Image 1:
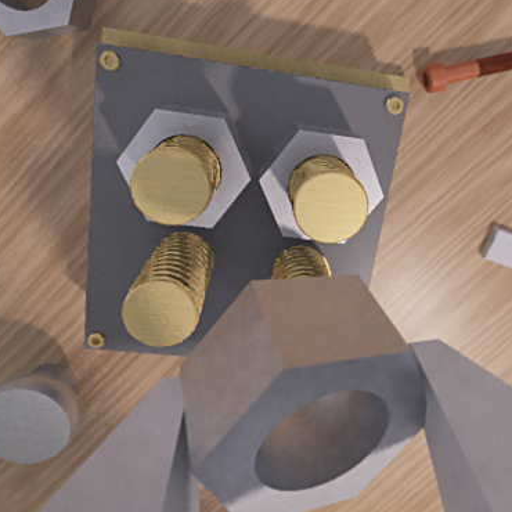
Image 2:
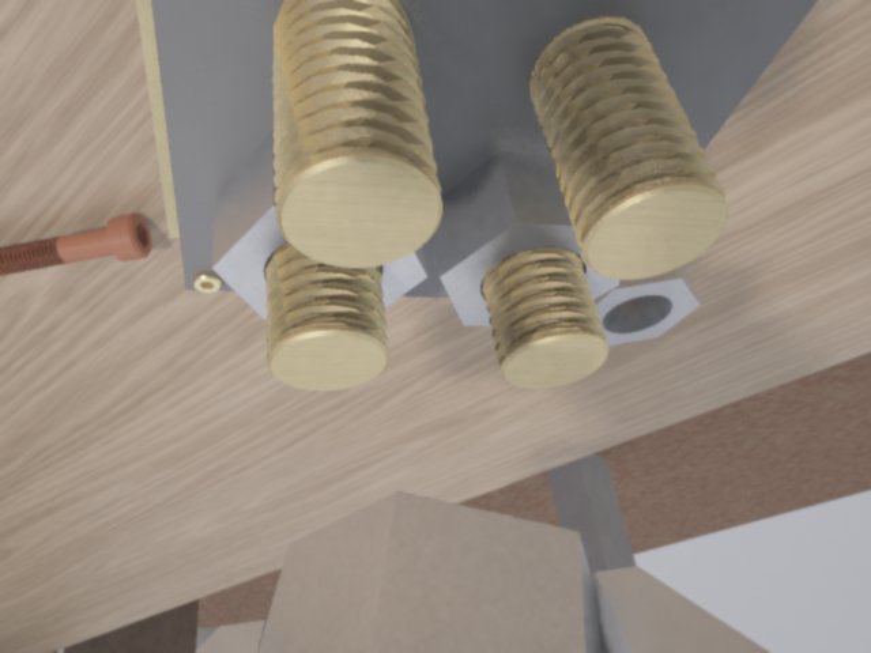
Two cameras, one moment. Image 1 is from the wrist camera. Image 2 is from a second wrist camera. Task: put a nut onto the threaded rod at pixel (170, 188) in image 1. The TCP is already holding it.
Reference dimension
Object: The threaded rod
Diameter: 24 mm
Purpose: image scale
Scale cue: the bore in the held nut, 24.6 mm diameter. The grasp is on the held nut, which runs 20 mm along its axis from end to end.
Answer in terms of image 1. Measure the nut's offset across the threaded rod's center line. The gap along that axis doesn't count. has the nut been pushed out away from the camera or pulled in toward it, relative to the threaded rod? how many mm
pushed out away from the camera, 14.8 mm
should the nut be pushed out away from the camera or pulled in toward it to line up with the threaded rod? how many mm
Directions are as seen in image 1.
pulled in toward the camera, 14.8 mm
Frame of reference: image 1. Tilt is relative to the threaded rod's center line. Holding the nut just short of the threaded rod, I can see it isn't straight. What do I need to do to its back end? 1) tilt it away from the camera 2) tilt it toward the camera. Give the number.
2
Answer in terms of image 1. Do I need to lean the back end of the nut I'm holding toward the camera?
Yes.
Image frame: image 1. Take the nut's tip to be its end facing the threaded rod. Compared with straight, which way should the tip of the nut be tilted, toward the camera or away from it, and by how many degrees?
Away from the camera, 8°
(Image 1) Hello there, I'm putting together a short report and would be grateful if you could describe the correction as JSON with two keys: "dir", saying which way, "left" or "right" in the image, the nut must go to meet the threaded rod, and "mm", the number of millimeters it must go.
{"dir": "left", "mm": 36.9}
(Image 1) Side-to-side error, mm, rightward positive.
36.9 mm
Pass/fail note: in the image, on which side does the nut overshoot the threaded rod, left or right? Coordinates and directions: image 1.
Right
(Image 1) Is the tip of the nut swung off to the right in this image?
No.
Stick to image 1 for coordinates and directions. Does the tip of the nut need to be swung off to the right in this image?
Yes.
